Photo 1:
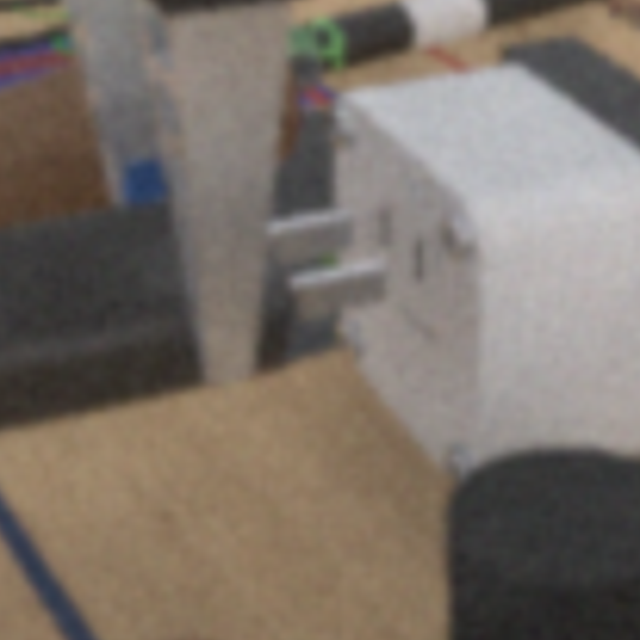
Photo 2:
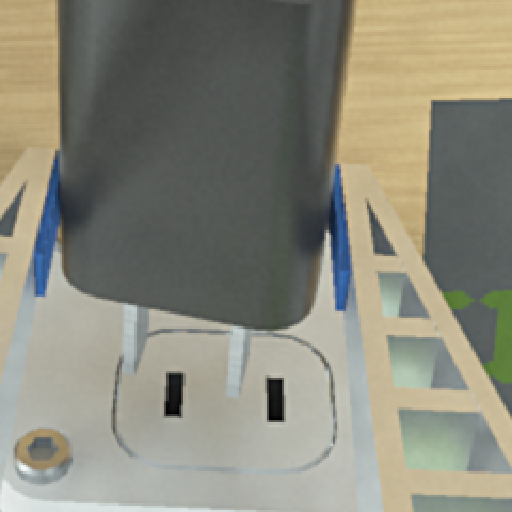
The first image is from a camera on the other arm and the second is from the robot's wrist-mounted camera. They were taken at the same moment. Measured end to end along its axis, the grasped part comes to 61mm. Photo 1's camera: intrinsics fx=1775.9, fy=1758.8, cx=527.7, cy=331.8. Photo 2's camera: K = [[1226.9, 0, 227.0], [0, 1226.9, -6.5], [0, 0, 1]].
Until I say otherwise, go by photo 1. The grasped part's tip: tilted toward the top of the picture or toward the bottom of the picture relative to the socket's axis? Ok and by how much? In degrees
0°

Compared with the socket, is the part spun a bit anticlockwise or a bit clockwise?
clockwise

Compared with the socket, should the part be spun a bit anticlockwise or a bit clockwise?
anticlockwise

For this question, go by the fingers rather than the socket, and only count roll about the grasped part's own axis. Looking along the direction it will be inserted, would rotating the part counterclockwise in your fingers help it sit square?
Yes

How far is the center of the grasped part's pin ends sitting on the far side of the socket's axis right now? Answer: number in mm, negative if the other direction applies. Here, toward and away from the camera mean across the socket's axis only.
-5.5

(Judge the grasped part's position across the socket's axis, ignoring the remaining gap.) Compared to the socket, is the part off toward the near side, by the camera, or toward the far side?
Toward the near side, 5.5 mm.
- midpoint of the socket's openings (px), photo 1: [402, 244]
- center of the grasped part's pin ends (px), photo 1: [368, 254]
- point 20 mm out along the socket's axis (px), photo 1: [271, 271]
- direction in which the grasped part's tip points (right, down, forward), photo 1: [0.90, -0.21, 0.39]
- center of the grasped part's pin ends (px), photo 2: [186, 368]
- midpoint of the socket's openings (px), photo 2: [224, 396]
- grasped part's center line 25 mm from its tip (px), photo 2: [195, 210]
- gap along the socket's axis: 7.3 mm
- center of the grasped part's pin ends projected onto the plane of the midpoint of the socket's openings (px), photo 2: [183, 408]
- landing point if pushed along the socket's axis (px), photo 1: [416, 244]

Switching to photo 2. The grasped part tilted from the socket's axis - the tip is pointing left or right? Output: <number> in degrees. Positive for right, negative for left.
0

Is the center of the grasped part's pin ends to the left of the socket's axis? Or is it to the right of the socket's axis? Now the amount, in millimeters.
left, 5.0 mm

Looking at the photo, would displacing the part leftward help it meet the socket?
No
